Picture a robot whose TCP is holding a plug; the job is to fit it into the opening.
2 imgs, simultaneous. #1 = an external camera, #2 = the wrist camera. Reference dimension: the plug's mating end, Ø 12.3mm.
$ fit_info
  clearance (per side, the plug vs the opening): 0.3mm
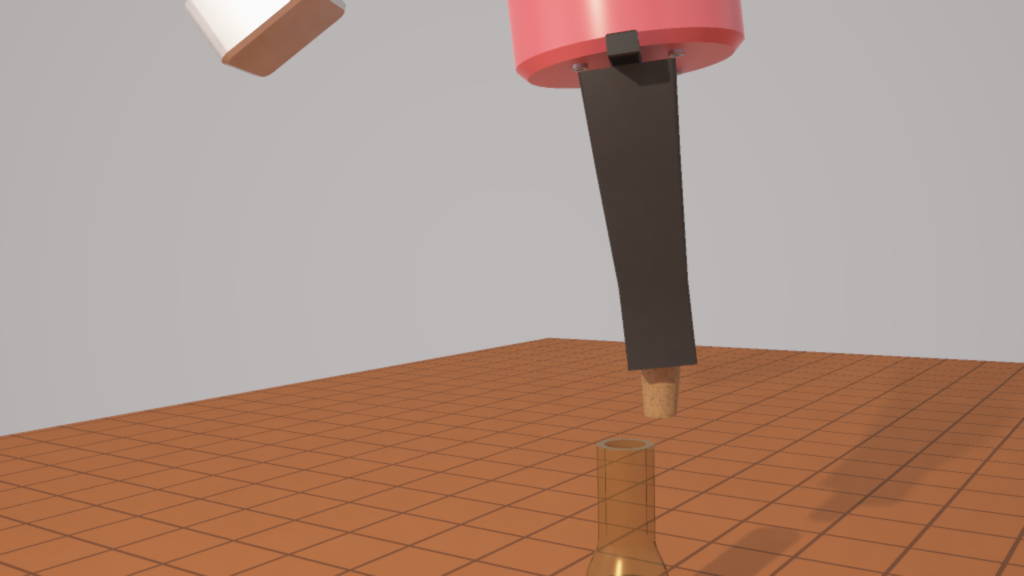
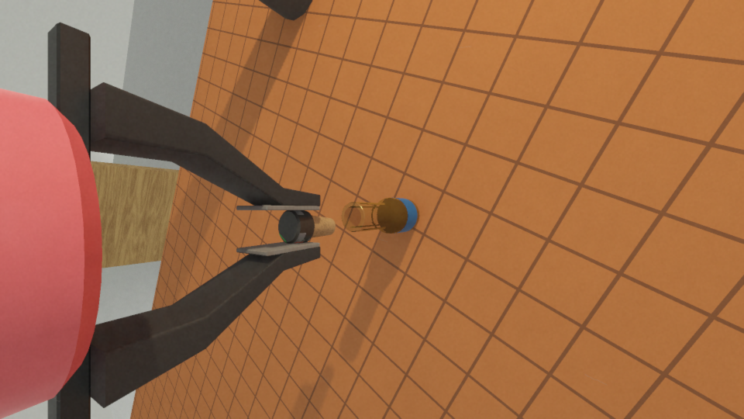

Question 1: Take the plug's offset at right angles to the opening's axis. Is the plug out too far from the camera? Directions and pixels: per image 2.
Yes
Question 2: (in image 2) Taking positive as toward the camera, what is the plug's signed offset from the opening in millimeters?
-11.1 mm
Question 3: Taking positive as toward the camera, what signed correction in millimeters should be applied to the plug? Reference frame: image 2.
+11.1 mm
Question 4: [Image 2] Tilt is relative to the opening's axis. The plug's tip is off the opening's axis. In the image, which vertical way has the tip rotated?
Down
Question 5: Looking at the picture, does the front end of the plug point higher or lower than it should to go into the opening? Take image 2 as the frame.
lower
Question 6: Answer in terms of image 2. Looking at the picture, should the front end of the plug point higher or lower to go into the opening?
higher
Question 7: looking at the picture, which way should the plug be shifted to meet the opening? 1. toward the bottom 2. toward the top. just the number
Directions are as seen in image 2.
2
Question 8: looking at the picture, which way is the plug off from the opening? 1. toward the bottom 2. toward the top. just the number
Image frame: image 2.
1
